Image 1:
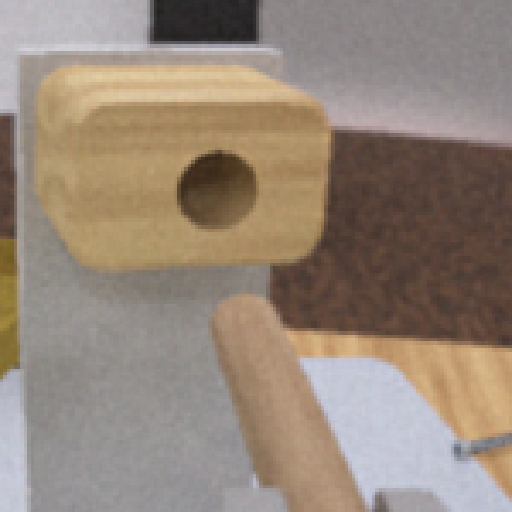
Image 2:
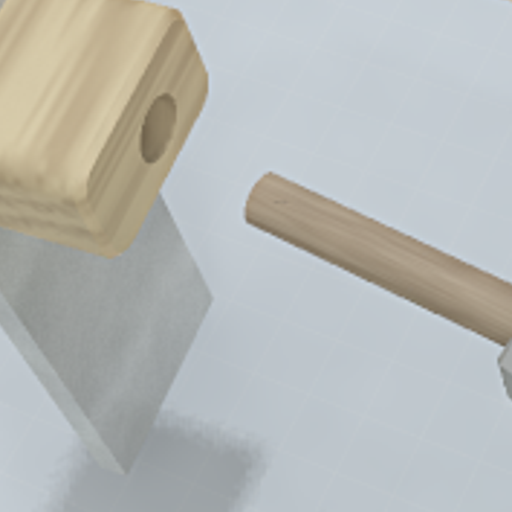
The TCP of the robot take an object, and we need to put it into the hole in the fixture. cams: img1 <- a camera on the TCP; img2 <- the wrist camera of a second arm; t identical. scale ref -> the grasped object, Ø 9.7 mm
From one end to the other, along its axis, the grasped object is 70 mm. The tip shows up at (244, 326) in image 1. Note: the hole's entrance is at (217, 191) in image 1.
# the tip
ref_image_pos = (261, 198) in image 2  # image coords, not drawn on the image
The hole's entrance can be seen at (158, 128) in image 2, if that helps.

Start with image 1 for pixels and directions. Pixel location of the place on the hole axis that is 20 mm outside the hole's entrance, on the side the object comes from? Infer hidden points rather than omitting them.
(263, 229)
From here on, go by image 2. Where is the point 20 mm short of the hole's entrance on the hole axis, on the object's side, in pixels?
(264, 156)
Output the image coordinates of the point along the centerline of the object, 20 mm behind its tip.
(357, 244)
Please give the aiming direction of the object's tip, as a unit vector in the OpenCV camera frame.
[-0.85, -0.35, 0.39]
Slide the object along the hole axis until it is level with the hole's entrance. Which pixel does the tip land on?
(181, 176)
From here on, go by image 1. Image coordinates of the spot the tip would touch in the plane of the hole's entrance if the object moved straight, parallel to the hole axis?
(211, 290)
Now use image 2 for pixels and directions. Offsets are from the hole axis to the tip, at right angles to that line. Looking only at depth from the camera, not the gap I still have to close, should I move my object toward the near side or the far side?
Toward the near side.
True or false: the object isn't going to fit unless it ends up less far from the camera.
True
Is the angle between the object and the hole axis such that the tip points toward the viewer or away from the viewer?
away
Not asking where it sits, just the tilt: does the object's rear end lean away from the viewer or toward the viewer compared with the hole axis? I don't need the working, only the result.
toward
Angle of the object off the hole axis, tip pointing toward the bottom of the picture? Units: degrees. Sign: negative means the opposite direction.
-9
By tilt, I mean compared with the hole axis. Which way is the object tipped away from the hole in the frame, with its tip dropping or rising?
rising
